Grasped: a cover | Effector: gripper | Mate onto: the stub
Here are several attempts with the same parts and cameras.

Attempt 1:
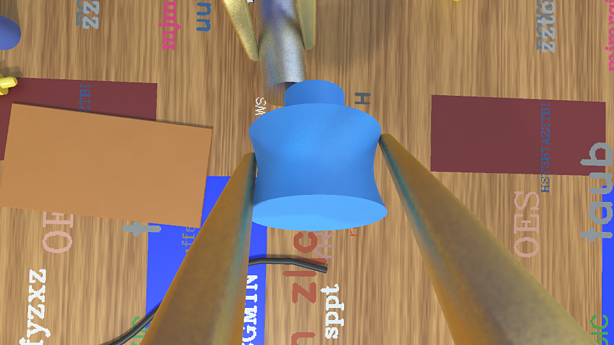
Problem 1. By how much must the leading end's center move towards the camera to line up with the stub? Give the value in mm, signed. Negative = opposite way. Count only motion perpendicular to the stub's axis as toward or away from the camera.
-3.5
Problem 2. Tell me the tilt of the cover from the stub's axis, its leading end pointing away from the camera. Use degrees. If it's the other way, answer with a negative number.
-0.1

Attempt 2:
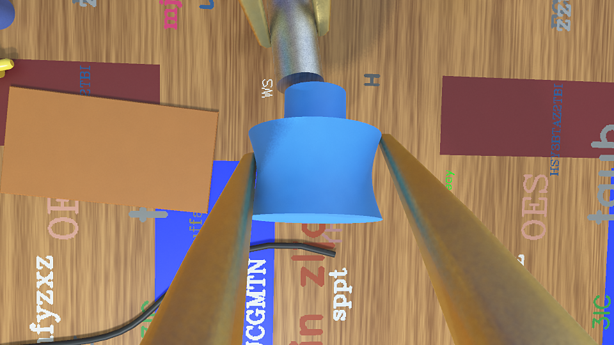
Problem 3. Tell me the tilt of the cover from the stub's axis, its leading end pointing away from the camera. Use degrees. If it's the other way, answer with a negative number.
-5.6

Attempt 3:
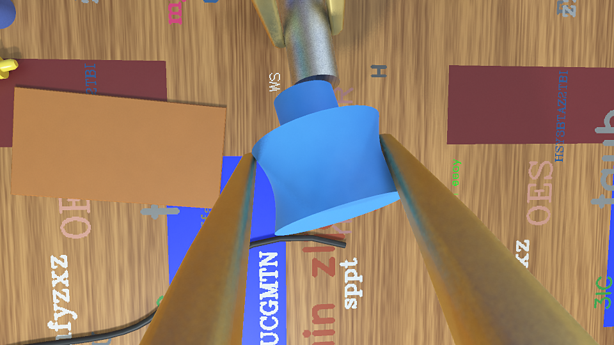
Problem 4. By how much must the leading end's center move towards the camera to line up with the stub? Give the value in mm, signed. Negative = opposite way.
0.1

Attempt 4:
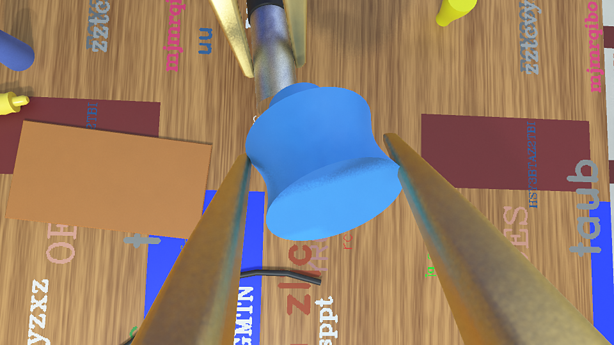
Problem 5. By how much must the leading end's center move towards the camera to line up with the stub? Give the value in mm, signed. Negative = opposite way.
-12.9
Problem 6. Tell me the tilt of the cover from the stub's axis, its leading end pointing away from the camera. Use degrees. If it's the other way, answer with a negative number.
9.4

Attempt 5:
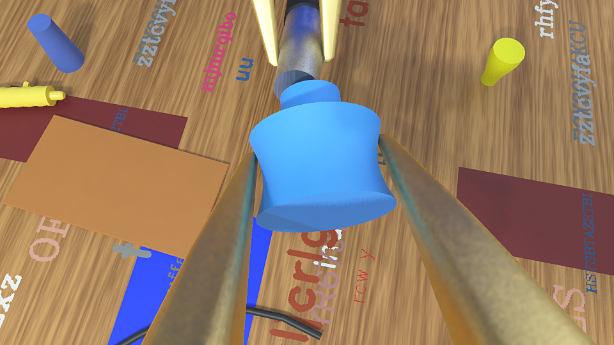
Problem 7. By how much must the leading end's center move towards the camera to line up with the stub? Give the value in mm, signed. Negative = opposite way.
-1.3
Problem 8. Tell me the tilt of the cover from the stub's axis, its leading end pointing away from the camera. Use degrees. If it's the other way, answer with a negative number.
-19.4

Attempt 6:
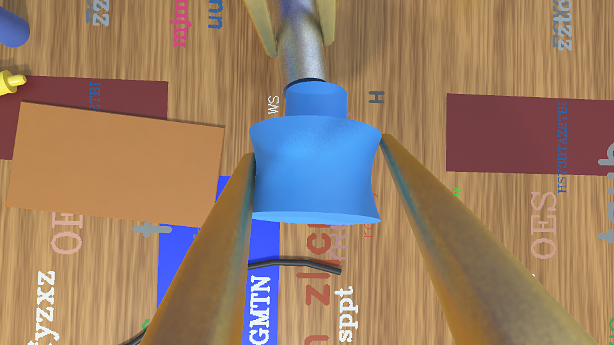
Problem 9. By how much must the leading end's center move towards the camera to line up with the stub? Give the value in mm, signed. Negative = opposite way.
-2.4
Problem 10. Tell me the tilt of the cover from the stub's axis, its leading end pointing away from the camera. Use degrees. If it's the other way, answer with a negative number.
-9.3

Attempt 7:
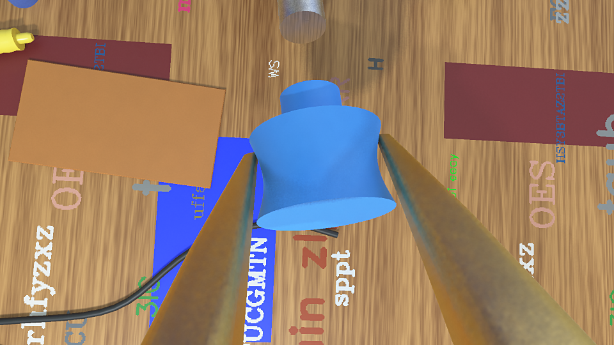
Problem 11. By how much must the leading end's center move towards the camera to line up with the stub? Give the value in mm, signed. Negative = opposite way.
7.3
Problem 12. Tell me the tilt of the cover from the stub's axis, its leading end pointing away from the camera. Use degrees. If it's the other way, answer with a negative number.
-5.9

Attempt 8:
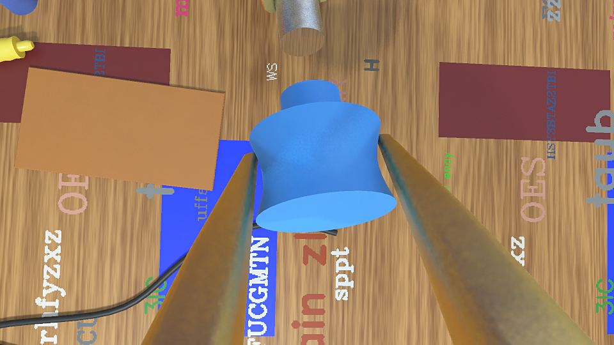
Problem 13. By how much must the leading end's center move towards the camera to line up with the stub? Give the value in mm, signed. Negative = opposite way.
0.0
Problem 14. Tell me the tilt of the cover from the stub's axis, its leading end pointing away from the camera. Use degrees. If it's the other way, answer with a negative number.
0.0
